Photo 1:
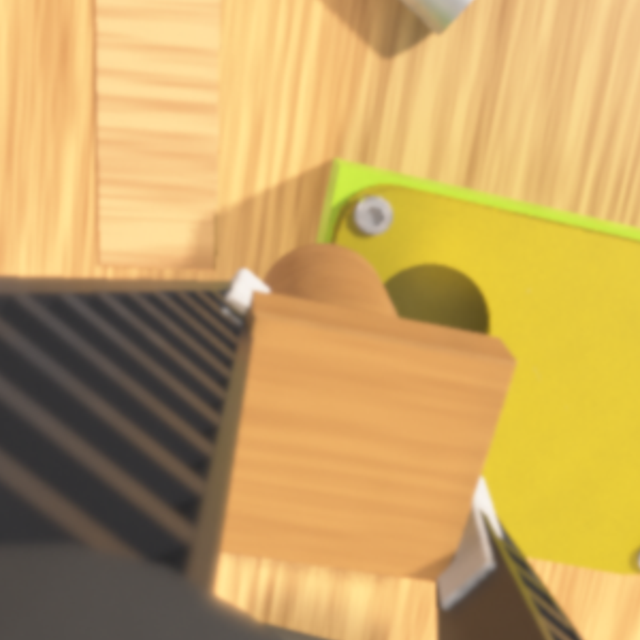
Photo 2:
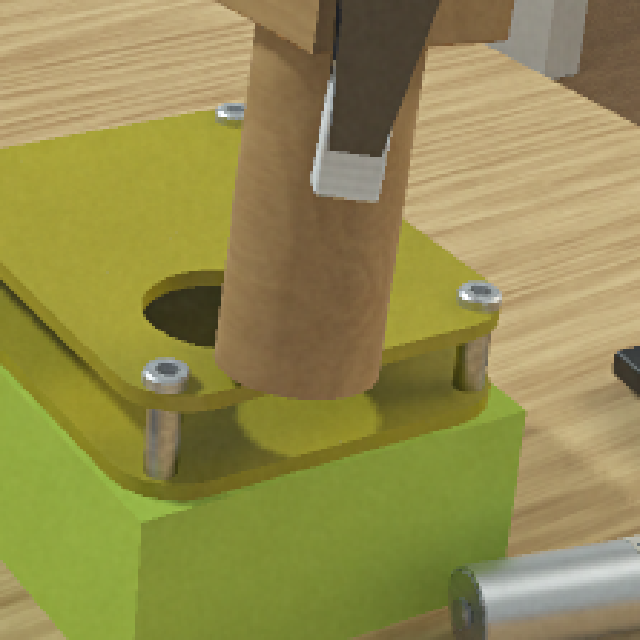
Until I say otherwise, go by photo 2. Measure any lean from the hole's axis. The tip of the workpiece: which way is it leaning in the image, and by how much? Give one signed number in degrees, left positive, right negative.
2°

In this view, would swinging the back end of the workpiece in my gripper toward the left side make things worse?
No

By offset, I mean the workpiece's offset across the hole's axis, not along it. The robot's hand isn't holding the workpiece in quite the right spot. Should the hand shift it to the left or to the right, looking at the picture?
It should shift it to the left.

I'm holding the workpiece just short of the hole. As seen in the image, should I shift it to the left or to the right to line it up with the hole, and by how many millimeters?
To the left, 11.5 mm

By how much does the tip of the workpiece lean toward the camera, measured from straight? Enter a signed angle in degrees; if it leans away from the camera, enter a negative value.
6°

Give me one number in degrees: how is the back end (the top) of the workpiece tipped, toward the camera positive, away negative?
-6°

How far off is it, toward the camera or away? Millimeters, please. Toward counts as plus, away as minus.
+16.9 mm

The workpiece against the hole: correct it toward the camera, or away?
away
